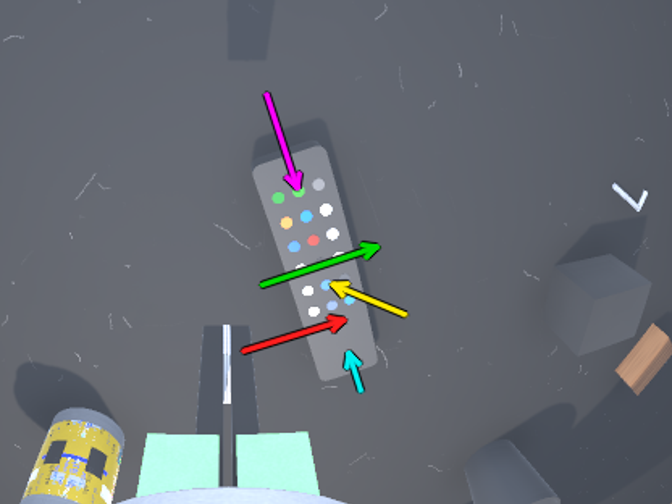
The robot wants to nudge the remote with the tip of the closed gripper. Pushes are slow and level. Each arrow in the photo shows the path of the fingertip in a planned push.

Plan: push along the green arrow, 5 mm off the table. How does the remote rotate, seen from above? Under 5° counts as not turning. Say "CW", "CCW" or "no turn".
CW
